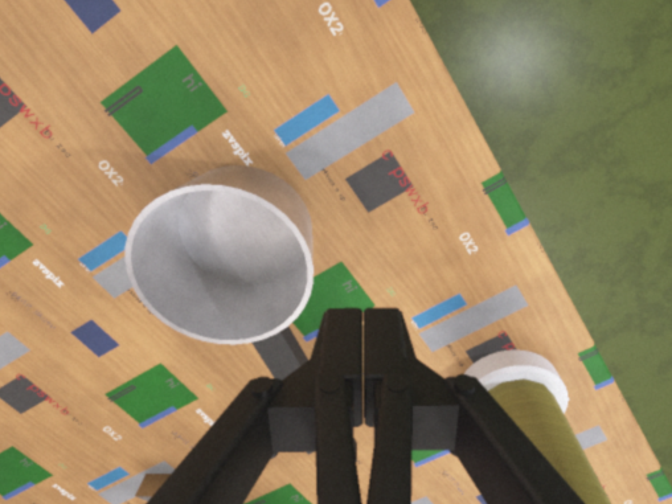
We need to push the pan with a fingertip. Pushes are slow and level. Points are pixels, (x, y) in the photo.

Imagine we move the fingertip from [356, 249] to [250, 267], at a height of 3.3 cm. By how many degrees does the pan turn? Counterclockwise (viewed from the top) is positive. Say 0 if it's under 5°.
0
